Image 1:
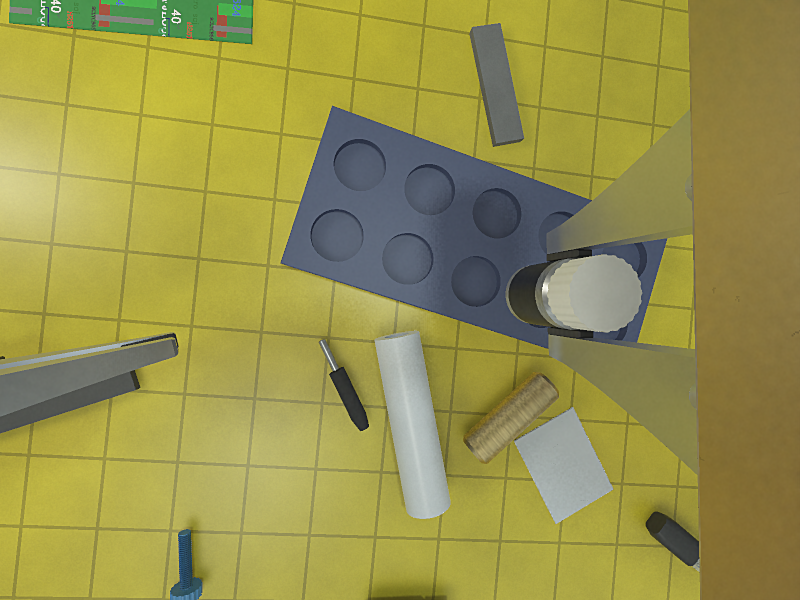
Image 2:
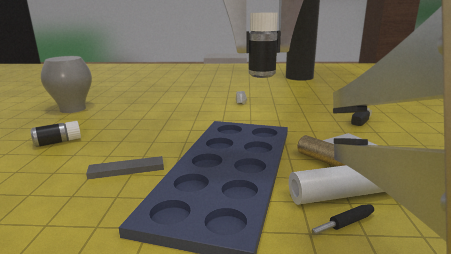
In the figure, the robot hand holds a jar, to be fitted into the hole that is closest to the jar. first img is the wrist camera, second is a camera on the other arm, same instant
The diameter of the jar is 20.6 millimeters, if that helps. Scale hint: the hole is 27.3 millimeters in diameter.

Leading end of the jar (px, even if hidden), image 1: [531, 294]

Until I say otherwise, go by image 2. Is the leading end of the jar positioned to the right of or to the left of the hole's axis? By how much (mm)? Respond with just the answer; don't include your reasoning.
Right, 8 mm

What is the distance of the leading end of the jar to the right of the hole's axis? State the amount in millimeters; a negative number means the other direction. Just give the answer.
8
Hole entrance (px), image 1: [476, 281]
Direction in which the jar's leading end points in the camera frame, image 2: [0.01, 0.93, 0.36]
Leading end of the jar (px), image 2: [262, 75]
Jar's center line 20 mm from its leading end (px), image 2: [262, 48]
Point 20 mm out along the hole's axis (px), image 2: [250, 144]
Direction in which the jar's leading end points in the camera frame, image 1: [-0.12, 0.00, 0.99]
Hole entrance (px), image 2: [250, 165]
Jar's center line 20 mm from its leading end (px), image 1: [558, 294]

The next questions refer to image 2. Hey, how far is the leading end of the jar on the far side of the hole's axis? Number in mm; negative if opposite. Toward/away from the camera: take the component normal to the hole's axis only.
-2

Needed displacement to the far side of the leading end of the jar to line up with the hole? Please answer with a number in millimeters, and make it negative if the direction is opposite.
2
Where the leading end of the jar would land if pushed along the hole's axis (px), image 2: [259, 166]
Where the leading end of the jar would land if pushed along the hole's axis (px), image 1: [471, 295]
